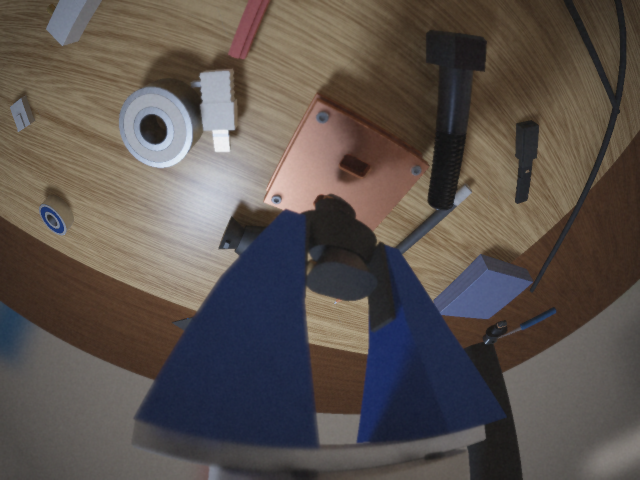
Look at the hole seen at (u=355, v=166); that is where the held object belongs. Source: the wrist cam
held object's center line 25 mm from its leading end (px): [337, 231]
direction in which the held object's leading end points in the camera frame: [-0.01, -0.67, 0.75]
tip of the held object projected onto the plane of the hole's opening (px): [333, 189]
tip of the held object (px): [334, 197]

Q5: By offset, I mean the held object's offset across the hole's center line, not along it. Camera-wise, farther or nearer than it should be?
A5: Farther

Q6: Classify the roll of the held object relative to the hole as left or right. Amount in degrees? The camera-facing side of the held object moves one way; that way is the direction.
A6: 3° left

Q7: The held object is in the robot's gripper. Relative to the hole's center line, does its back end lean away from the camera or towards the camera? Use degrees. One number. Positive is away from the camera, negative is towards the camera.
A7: -3

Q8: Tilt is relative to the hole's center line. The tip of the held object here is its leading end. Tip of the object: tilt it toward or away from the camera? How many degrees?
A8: Toward, 3°
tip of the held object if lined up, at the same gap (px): [357, 174]
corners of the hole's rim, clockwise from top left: [346, 153], [371, 167], [363, 178], [338, 166]

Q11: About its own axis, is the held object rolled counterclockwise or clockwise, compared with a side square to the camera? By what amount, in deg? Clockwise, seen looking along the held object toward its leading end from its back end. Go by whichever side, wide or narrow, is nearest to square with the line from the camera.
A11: 32° clockwise
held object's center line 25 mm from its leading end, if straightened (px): [337, 234]
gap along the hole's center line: 7.3 mm
